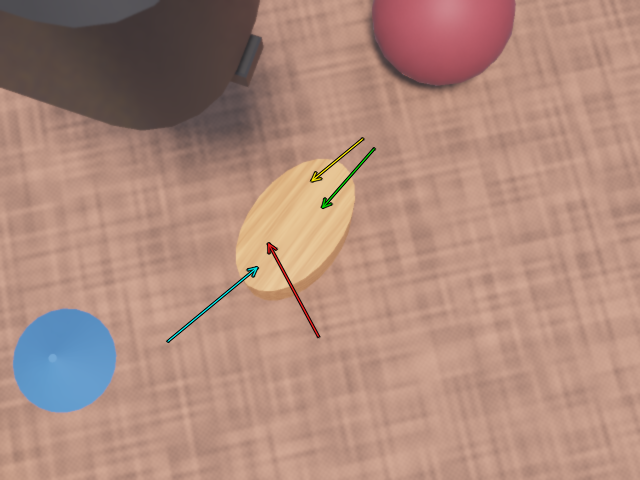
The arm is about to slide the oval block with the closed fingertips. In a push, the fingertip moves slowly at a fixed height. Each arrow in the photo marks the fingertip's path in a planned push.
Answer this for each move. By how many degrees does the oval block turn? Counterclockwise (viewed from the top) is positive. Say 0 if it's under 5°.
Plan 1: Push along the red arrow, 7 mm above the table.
-44
